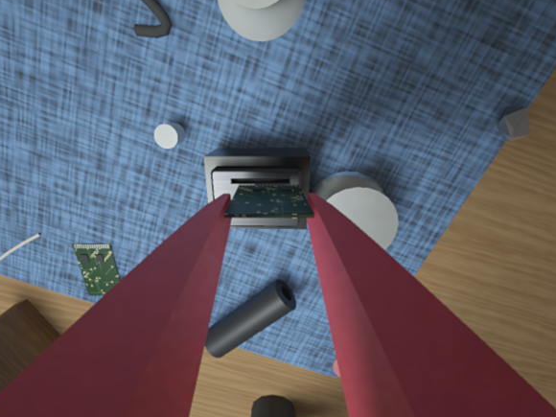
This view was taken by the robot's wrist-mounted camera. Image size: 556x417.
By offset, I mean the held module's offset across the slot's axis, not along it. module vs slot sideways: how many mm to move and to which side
5.3 mm, left
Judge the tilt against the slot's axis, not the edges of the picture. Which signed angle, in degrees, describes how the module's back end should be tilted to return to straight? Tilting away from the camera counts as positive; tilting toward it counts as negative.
+5°
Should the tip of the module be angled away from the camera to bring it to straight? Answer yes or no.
no
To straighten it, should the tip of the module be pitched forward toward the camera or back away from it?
The tip should be pitched forward toward the camera.
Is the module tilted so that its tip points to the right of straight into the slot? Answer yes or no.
no
